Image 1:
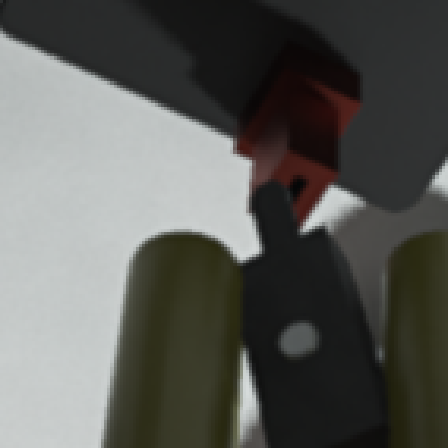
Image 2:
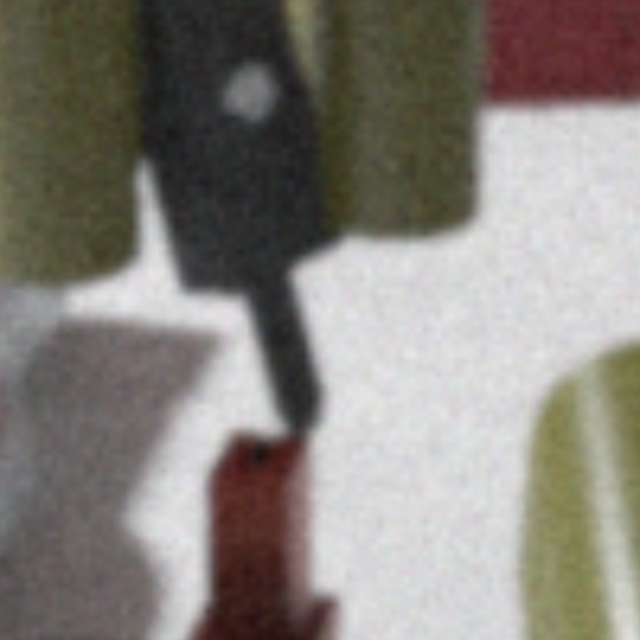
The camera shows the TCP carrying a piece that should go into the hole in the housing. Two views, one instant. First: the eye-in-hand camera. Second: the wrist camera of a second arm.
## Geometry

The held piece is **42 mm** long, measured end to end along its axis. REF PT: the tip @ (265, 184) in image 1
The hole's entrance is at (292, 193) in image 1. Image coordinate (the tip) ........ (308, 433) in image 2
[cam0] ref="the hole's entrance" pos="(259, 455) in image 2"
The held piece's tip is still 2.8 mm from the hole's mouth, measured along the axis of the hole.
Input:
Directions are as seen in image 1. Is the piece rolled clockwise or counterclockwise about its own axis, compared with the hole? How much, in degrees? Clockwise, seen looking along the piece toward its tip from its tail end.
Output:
Clockwise, 37°
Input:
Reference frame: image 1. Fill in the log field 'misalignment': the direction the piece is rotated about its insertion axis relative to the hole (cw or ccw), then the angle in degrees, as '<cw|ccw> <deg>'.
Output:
cw 37
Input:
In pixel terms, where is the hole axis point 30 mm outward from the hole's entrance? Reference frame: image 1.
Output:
(282, 356)
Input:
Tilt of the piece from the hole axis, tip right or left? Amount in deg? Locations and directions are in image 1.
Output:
Left, 13°
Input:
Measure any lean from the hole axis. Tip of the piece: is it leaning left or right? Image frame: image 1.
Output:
Left.
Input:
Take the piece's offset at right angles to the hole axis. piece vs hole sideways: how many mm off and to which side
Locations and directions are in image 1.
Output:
3.2 mm, left
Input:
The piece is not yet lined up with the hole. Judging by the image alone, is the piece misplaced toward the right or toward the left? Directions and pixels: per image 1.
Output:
Toward the left
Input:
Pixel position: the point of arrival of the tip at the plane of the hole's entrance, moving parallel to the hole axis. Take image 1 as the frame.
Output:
(266, 171)
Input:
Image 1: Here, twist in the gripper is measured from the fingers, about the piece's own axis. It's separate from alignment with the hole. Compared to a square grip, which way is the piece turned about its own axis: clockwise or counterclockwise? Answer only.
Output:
Counterclockwise
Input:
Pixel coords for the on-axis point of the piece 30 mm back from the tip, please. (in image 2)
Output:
(211, 72)
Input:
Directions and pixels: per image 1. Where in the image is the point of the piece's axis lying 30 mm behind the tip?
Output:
(317, 373)
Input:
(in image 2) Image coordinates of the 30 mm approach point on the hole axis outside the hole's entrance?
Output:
(258, 93)
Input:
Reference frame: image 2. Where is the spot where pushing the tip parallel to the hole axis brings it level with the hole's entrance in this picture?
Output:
(308, 465)
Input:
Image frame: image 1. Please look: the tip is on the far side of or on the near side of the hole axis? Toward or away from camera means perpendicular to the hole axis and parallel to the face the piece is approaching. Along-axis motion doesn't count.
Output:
Near side
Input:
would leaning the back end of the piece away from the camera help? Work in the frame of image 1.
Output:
no
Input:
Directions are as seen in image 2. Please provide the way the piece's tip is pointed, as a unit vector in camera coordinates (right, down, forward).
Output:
[0.26, 0.90, 0.34]
